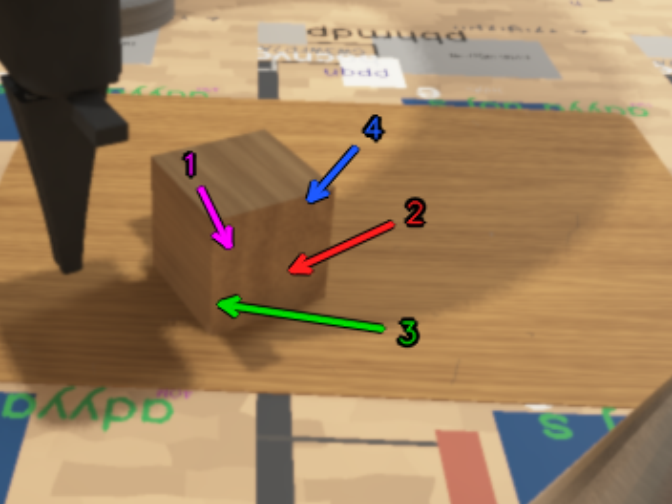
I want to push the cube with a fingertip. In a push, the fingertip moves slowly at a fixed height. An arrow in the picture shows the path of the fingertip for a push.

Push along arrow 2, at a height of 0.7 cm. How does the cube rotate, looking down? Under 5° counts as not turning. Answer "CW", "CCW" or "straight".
CW
